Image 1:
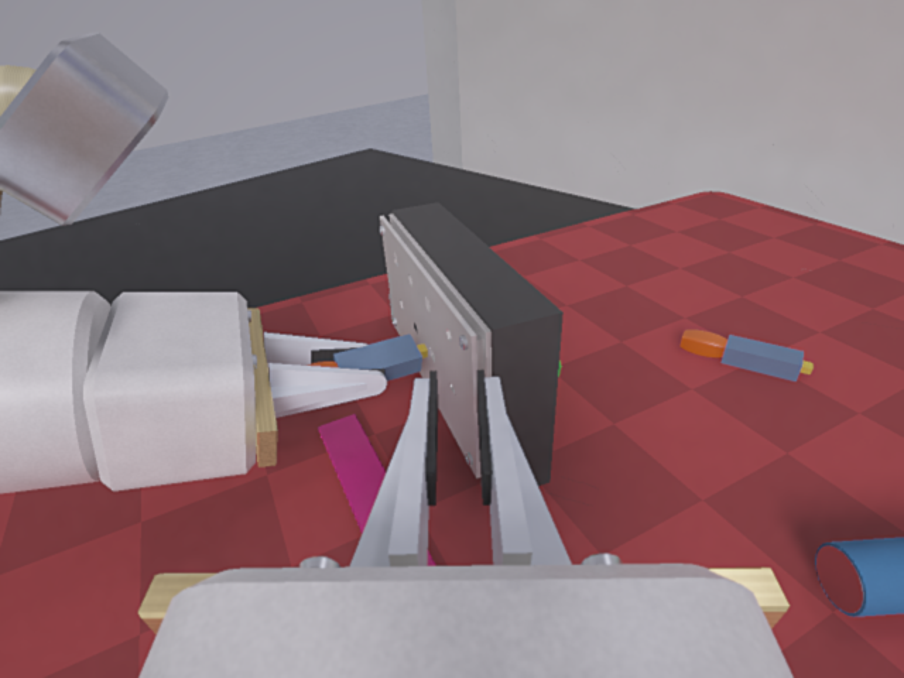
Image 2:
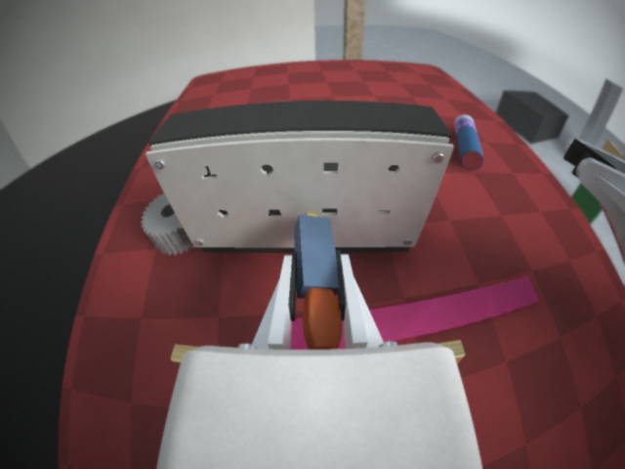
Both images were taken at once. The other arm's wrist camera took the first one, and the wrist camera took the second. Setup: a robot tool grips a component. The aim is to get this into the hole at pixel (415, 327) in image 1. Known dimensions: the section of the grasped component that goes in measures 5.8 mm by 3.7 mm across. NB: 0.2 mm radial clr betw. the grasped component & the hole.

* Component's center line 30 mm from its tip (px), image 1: (360, 368)
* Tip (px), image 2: (310, 215)
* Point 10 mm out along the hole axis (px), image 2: (272, 229)
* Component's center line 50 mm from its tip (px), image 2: (321, 321)
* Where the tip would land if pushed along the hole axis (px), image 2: (310, 215)
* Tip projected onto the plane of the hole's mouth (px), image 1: (426, 349)
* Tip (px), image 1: (426, 349)
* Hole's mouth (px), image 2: (274, 212)

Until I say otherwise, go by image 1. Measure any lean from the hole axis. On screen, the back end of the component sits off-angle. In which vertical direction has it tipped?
Down

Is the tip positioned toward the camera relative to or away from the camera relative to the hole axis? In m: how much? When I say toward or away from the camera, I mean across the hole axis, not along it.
Toward, 0.0124 m

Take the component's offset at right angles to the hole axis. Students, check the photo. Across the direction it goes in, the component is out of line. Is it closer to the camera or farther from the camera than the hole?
Closer

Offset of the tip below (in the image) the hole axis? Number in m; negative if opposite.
0.0107

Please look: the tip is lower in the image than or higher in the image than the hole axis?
Lower

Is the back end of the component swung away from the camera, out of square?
No

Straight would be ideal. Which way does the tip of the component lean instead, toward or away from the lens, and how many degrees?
Away from the lens, 5°
